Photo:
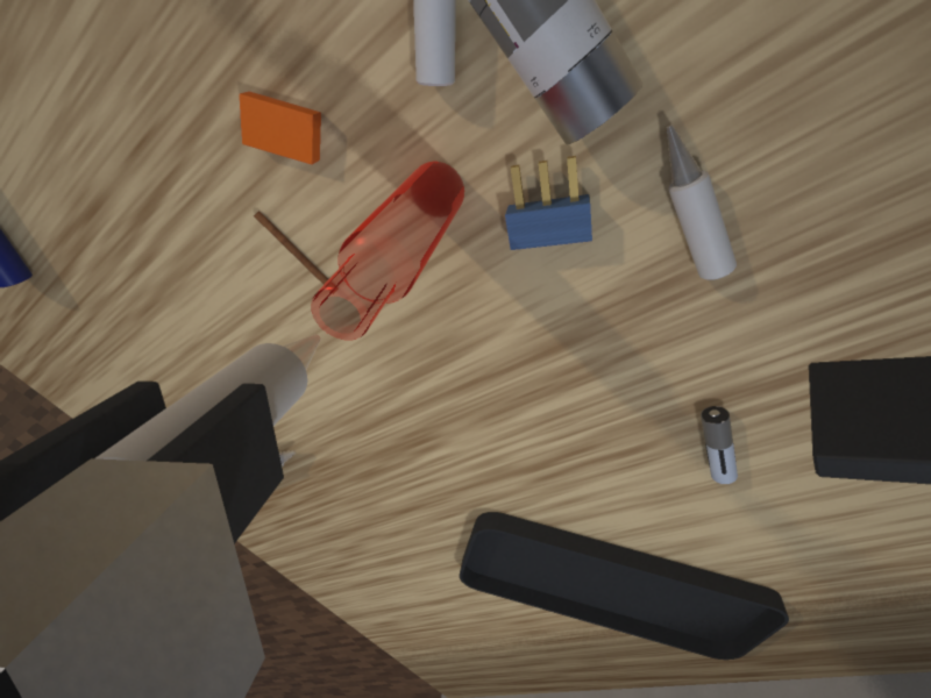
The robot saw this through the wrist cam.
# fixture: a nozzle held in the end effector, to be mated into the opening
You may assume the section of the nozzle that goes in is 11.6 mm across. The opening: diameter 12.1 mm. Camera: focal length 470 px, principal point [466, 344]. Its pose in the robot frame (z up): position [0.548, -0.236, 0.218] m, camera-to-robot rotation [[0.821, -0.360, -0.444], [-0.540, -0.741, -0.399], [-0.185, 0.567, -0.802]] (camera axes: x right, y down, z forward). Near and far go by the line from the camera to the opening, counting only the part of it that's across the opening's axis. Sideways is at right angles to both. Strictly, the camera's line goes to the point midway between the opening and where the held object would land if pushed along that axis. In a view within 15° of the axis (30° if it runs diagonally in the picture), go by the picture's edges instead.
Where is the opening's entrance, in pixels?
[339, 315]
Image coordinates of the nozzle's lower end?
[316, 338]
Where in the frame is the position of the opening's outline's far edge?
[329, 328]
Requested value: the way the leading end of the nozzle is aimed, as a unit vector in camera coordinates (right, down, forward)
[0.11, -0.37, 0.92]
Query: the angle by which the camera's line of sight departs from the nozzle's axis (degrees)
31.6°
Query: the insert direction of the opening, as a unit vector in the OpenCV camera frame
[0.19, -0.57, 0.80]
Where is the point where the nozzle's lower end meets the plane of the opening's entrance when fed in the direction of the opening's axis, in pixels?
[323, 329]
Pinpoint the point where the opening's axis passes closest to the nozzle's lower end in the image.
[332, 324]
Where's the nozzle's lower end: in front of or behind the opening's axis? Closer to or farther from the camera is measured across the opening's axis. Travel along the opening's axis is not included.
behind
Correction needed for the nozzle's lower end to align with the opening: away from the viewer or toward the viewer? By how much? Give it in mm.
toward, 8 mm
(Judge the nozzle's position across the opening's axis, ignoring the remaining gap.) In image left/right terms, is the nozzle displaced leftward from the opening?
Yes
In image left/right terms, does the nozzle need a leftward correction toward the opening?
No
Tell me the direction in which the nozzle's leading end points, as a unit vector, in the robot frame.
[-0.19, -0.16, -0.97]
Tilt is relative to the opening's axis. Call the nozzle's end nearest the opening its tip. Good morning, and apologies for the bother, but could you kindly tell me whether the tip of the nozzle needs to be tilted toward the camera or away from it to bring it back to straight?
Toward
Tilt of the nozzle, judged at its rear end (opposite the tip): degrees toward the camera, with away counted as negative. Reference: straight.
13.1°
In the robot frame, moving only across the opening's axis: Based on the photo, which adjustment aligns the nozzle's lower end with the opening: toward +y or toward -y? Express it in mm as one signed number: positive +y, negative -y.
1
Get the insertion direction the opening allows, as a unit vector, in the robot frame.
[0.00, 0.00, -1.00]
